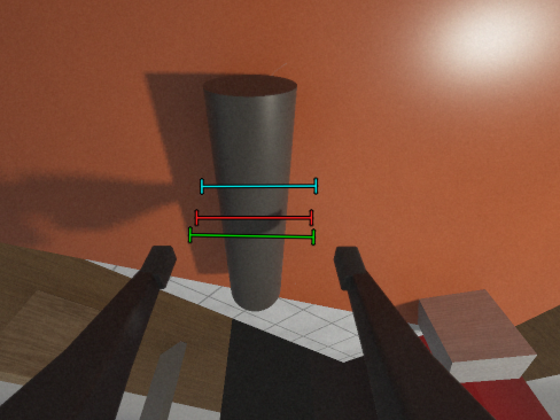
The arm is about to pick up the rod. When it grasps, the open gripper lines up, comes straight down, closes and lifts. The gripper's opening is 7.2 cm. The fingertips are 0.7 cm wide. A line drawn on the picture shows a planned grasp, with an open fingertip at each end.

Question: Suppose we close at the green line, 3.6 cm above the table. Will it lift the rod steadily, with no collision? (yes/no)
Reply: no
